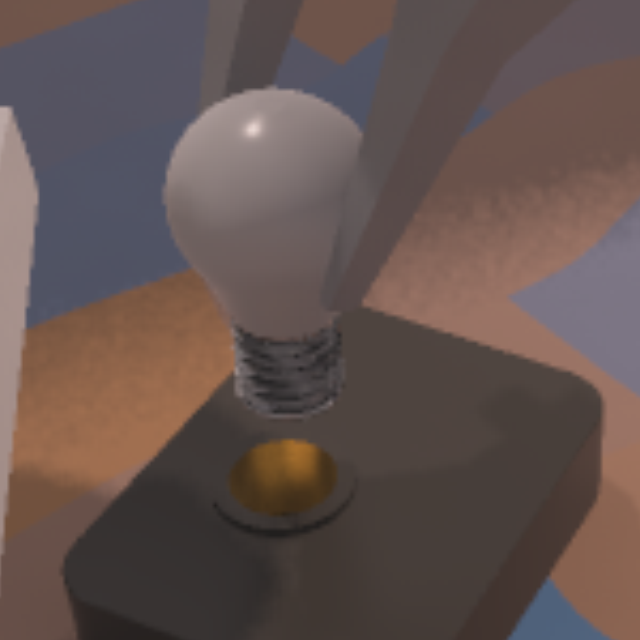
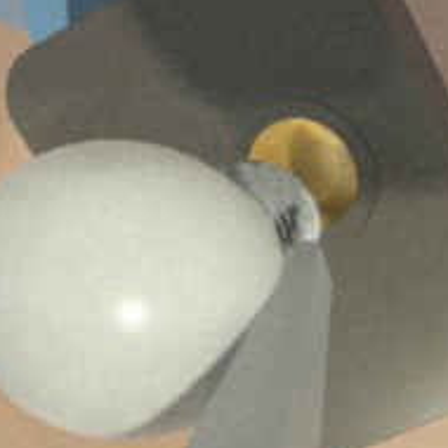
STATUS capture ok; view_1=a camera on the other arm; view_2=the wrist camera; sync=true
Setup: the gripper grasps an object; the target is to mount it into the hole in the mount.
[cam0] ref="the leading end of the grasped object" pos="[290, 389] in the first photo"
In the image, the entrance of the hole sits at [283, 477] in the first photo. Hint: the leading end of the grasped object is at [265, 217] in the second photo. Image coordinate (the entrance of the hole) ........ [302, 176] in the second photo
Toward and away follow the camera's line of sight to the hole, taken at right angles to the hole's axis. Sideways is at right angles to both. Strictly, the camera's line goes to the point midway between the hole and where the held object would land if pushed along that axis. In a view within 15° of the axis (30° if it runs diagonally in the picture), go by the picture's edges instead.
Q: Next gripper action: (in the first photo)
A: Shift the object 2.7 mm left and 2.2 mm to the near side. Then slide it straight in.
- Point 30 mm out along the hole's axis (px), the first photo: [267, 337]
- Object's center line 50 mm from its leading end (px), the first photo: [270, 118]
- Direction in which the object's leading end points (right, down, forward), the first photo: [-0.07, 0.76, 0.64]
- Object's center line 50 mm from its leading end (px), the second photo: [59, 336]
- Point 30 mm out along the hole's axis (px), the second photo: [217, 209]
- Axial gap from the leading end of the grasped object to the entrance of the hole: 17.0 mm
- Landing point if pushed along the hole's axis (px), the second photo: [308, 197]
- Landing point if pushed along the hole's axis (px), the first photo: [299, 466]
